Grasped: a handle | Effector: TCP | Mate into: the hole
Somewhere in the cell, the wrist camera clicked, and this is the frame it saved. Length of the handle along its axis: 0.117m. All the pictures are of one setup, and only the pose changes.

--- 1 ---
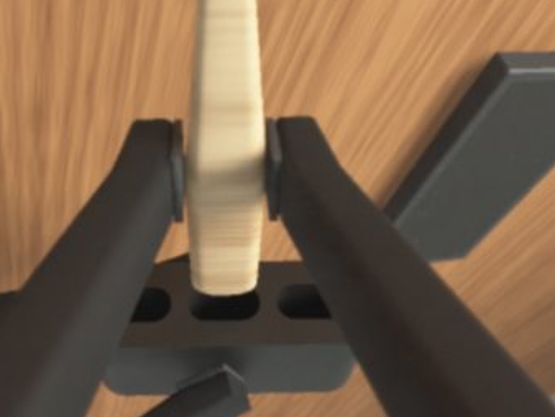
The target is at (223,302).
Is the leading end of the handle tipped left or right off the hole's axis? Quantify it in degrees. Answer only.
0°
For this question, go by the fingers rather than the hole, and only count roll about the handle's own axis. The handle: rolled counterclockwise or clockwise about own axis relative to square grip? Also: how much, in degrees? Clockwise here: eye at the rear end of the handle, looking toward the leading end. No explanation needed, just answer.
0°
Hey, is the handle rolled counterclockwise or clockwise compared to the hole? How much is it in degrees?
0°
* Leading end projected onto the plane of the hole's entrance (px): (223,302)

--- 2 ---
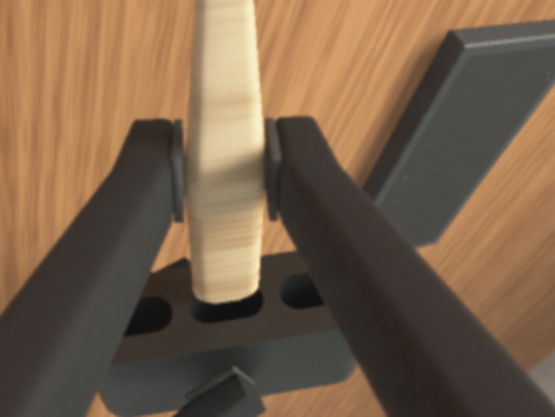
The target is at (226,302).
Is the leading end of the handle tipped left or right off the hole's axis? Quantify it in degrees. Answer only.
0°
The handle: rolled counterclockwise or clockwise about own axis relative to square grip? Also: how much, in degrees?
8° counterclockwise
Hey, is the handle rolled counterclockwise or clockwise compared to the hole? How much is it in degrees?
0°
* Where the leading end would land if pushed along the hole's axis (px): (225,302)

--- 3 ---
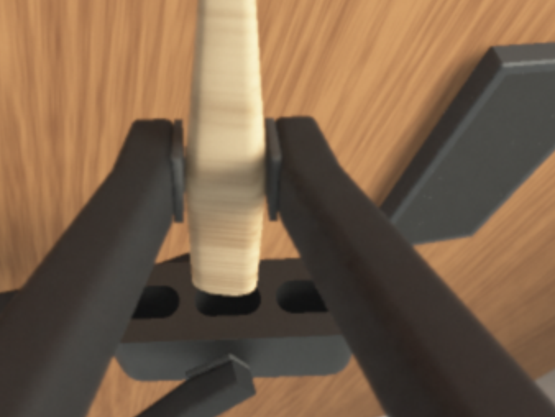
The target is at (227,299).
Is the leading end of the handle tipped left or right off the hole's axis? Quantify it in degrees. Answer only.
3° left
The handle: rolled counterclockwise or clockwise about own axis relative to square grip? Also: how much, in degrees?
7° clockwise
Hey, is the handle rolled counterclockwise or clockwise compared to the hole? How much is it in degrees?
7° clockwise
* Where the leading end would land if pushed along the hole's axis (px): (227,320)

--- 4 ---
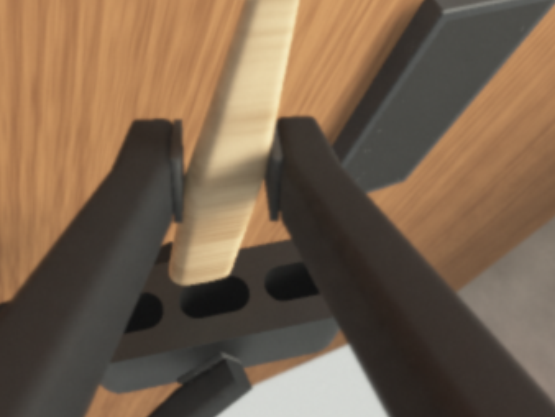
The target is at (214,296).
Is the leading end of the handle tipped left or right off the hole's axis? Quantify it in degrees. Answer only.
6° left
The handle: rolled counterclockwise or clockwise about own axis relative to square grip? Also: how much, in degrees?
13° counterclockwise
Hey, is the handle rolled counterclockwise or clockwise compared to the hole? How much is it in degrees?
2° counterclockwise
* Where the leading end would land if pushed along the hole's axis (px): (198,289)

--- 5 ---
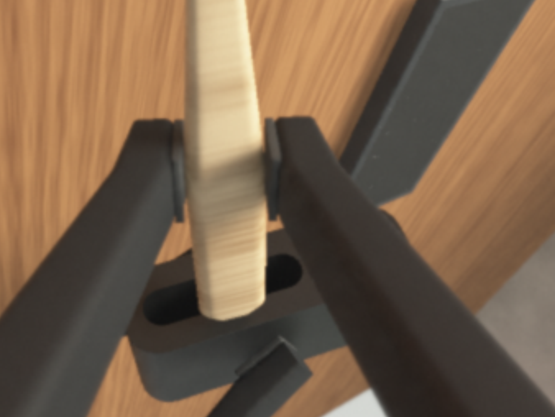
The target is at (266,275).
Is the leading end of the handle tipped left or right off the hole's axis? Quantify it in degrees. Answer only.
3° right
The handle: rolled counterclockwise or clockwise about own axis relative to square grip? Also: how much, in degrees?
14° counterclockwise
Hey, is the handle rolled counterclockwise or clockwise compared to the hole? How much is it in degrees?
3° clockwise
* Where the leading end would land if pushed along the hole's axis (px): (232,317)

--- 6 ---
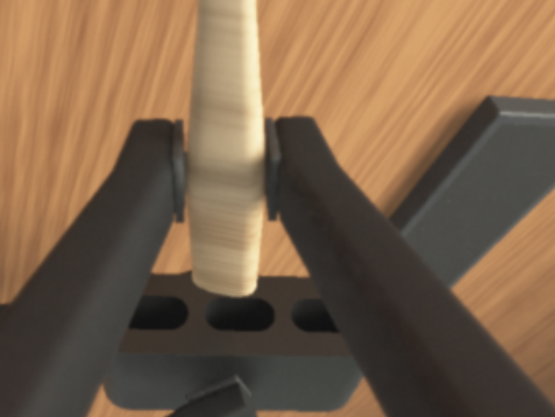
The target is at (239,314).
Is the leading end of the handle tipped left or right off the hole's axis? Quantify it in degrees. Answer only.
4° right
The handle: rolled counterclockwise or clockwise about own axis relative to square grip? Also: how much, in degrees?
14° clockwise
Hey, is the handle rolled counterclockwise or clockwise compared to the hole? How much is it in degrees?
14° clockwise
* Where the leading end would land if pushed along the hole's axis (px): (219,313)

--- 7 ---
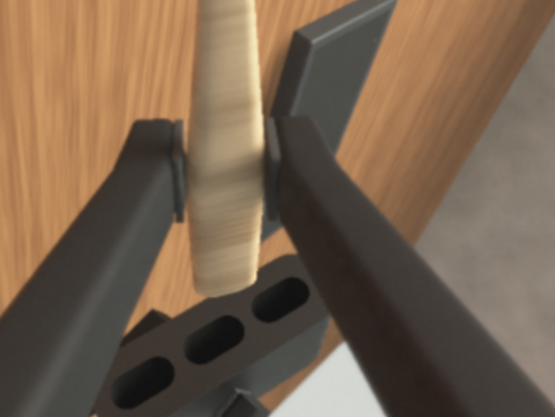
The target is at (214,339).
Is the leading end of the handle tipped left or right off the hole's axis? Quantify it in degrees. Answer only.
0°
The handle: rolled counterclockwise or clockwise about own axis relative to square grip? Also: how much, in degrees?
14° counterclockwise
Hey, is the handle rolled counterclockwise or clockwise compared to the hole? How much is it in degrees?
17° clockwise
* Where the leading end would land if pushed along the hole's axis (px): (224,333)
